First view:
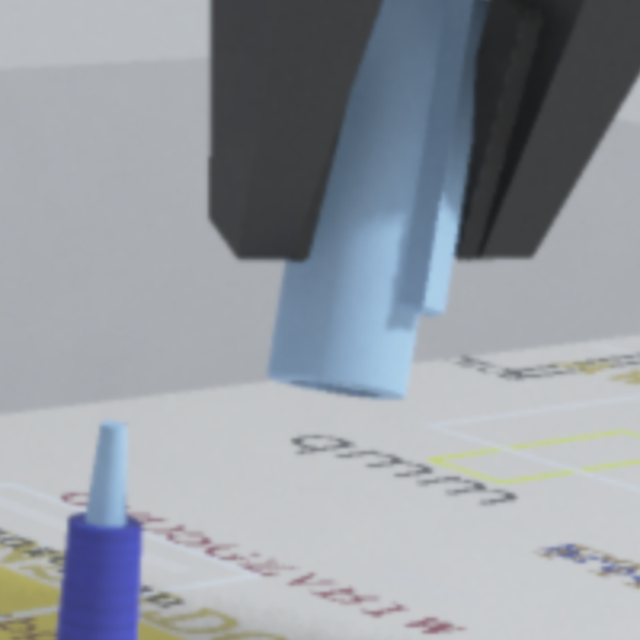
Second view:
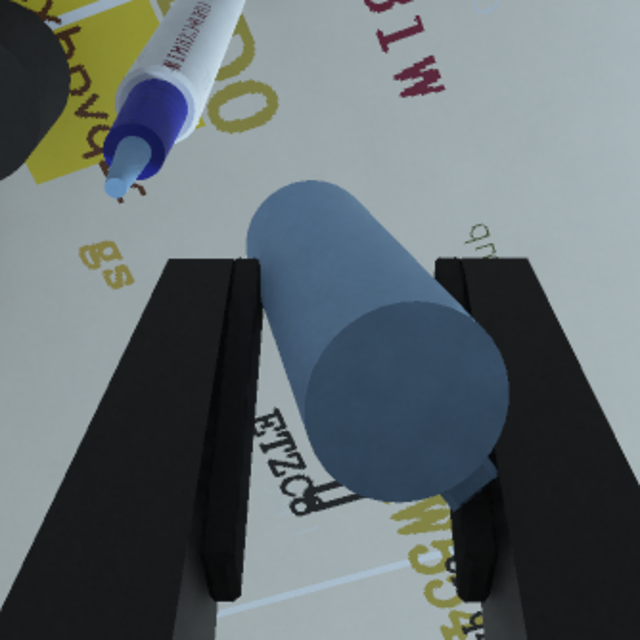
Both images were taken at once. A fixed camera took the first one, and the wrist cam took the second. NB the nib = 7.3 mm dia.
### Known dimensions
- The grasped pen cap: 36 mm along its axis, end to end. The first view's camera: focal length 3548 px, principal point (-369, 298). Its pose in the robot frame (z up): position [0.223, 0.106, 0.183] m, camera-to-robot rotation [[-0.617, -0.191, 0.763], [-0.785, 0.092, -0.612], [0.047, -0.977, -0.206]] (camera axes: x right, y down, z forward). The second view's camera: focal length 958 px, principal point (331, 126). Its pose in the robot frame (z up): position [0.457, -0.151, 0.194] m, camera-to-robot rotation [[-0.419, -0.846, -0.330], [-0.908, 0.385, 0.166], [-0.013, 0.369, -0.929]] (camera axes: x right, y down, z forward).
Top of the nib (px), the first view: (113, 423)
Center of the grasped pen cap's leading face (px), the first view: (335, 389)
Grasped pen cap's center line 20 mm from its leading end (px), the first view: (371, 163)
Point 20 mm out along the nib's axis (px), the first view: (130, 197)
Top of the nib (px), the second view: (115, 188)
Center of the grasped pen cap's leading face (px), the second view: (309, 242)
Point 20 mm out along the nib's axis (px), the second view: (57, 299)
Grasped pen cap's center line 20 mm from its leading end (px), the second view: (351, 310)
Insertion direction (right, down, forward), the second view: [0.01, -0.37, 0.93]
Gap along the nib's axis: 3.8 mm
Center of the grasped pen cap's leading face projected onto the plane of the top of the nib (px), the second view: (310, 223)
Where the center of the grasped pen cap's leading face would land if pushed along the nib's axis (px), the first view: (331, 431)

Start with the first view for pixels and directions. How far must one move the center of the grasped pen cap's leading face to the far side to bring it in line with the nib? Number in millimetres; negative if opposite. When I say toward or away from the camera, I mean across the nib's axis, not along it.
-4.2

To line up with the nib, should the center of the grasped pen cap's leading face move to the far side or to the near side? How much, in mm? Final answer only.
4.2 mm to the near side

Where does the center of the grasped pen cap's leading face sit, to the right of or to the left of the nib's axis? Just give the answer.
Right

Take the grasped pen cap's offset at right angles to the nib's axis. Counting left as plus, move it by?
18.7 mm

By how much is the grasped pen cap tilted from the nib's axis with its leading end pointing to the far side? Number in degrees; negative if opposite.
-17

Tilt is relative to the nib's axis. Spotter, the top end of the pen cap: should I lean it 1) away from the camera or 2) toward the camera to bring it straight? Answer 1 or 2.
2

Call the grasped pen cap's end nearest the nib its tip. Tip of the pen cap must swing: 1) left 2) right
2

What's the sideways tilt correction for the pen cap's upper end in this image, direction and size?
Left, 5°

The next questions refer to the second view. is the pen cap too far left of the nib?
no
